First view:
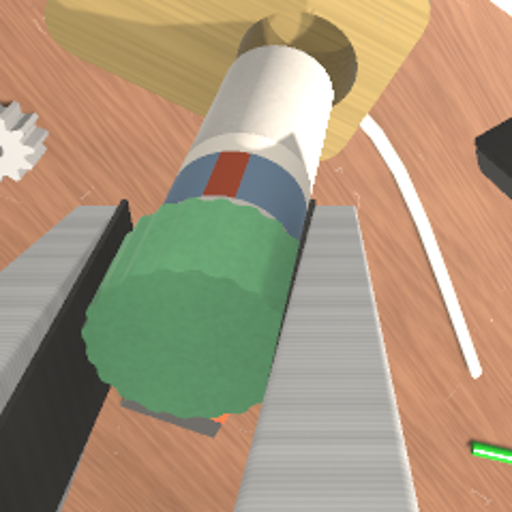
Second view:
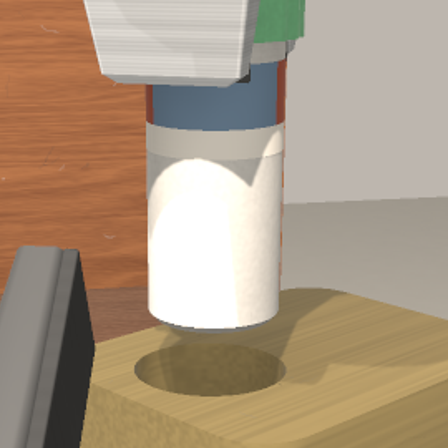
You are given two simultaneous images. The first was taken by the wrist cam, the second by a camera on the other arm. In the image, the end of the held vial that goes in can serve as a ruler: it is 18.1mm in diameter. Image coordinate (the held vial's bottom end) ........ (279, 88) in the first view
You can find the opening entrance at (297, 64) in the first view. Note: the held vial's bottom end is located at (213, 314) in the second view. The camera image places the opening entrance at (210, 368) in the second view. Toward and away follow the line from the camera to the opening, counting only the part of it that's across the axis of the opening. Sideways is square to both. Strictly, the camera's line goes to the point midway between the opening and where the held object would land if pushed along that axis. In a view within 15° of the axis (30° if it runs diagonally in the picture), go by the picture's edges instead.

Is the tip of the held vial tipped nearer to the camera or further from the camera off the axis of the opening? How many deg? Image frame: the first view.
0°
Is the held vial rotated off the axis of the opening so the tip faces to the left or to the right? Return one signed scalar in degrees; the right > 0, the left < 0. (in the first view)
0
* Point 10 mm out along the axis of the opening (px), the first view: (285, 97)
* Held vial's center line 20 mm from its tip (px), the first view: (251, 170)
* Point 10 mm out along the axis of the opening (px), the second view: (210, 300)
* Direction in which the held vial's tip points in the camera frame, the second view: [0.00, 0.94, 0.35]
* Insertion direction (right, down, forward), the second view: [0.00, 0.94, 0.35]
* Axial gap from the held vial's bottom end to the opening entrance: 7.5 mm
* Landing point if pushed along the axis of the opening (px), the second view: (213, 364)
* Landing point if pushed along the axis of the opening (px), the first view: (288, 64)
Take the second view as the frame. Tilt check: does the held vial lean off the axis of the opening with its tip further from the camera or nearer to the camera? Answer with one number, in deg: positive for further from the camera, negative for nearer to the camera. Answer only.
0
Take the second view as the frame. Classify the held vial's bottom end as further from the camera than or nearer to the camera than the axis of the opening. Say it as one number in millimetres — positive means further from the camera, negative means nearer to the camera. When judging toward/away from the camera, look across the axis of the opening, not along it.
+1.4
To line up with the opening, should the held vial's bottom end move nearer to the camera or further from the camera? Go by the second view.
Nearer
